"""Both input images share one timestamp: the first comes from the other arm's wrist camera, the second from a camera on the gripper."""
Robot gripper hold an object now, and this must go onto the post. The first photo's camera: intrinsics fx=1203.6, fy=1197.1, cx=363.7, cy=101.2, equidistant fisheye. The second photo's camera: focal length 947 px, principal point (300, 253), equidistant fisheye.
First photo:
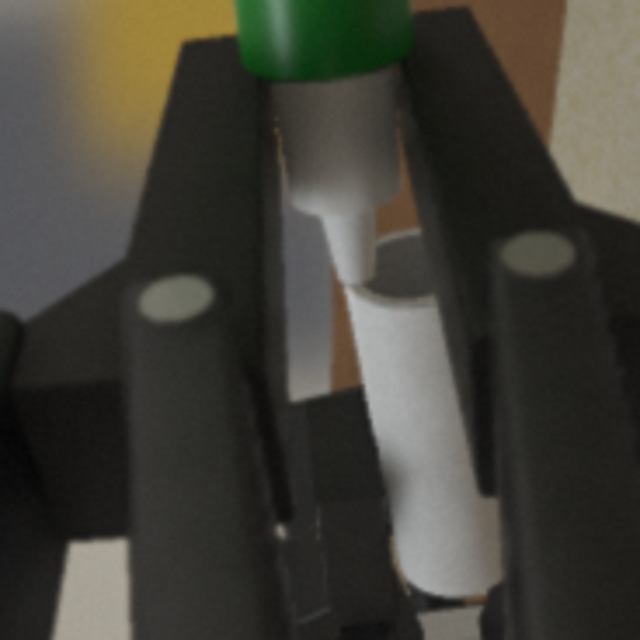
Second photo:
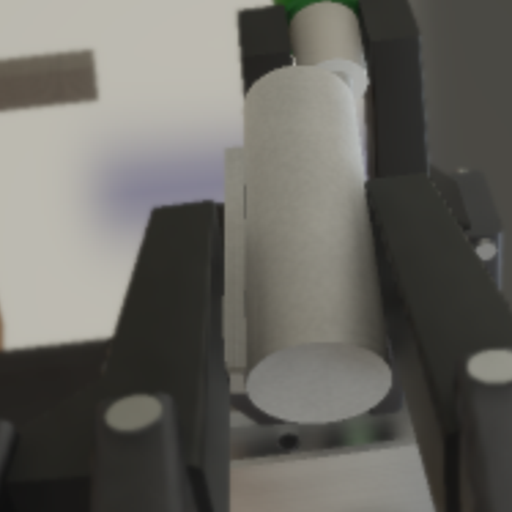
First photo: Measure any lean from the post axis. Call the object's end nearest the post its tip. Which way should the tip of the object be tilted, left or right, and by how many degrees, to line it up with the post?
Right, 3 degrees

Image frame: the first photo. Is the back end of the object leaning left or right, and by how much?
Right, 3°

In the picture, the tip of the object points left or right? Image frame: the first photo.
left

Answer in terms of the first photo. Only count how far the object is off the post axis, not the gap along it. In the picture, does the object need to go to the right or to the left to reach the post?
It needs to go to the left.

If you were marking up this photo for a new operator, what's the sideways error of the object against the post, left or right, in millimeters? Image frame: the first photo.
Right, 6.2 mm

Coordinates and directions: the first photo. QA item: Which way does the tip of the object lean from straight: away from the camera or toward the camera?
The tip leans 5° toward the camera.

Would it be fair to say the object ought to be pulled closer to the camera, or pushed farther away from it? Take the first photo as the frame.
pulled

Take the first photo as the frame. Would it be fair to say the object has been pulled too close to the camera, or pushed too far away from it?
pushed

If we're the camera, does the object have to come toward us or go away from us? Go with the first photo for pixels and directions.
toward us
